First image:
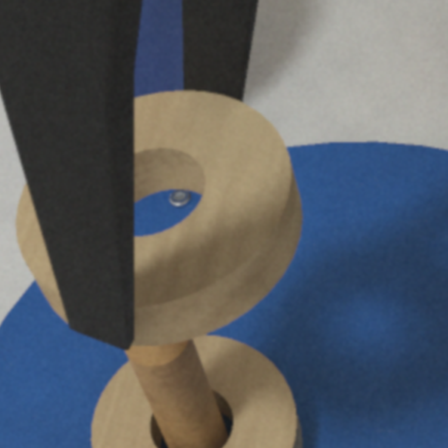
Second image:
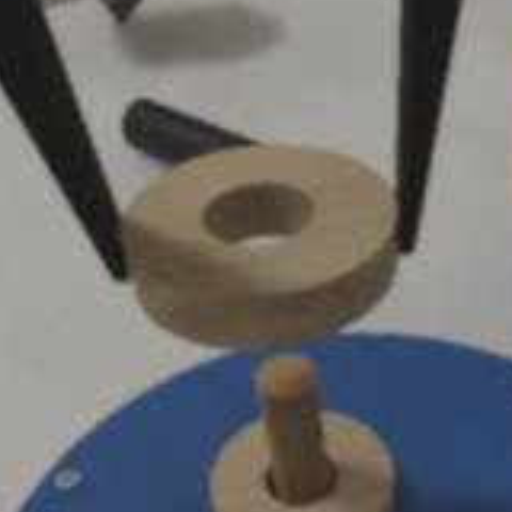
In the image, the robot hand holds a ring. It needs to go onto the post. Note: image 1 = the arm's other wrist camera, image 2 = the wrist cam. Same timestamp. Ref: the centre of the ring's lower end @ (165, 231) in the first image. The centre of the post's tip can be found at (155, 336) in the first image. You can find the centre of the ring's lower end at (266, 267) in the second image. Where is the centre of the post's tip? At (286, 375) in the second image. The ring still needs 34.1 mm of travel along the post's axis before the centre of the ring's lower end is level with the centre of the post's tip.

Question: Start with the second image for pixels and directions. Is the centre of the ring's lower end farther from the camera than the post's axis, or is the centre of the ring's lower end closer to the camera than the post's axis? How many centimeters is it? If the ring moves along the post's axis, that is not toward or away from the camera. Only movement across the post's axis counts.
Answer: 1.01 cm closer

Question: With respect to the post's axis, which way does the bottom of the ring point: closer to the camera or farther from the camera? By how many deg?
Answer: 3 deg closer

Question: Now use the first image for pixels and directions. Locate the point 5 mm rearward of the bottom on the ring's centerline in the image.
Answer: (156, 211)

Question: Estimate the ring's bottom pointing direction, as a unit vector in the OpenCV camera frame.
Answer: [0.32, 0.66, 0.68]

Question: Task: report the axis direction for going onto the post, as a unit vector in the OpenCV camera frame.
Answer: [0.29, 0.65, 0.70]

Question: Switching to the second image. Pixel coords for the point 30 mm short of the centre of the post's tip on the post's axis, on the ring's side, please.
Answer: (268, 250)

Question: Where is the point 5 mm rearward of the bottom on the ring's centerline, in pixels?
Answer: (262, 239)

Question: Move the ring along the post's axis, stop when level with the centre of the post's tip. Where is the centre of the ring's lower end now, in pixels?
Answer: (288, 412)

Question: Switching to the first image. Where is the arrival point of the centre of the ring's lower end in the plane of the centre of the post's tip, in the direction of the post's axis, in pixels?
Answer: (207, 349)

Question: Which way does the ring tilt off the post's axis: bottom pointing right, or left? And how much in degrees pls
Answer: 2 deg right

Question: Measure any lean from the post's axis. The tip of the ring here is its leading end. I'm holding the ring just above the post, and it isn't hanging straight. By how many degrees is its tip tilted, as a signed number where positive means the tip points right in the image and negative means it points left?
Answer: 2°
